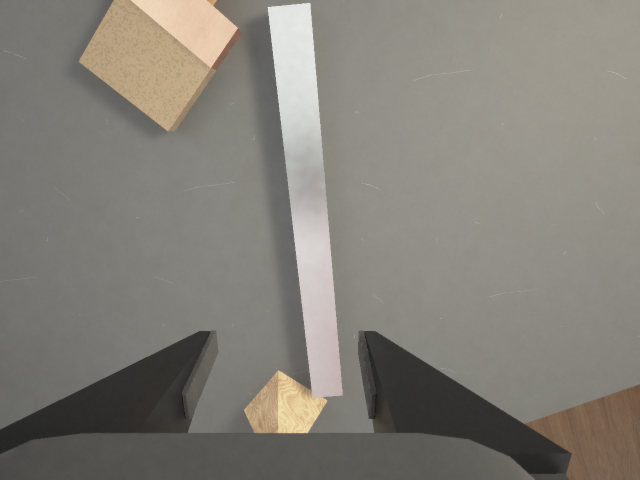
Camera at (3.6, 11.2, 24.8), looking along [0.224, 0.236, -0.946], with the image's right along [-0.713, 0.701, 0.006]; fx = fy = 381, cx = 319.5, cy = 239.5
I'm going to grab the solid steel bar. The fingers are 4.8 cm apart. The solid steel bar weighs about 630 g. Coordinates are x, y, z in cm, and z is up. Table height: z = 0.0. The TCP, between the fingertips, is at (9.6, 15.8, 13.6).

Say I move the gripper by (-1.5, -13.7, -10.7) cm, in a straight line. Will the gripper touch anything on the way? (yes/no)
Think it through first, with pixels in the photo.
Path of the gripper's tip: (288, 341) to (132, 41)
Height above the table: 13.6 cm to 2.8 cm
Nothing is in the way.
Answer: no

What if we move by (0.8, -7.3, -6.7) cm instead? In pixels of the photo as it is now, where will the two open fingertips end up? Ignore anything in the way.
(123, 172) and (226, 172)

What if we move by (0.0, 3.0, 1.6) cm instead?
(276, 427) and (426, 427)

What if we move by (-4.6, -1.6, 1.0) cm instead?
(273, 226) and (444, 227)

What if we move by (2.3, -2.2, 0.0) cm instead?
(125, 343) and (265, 343)
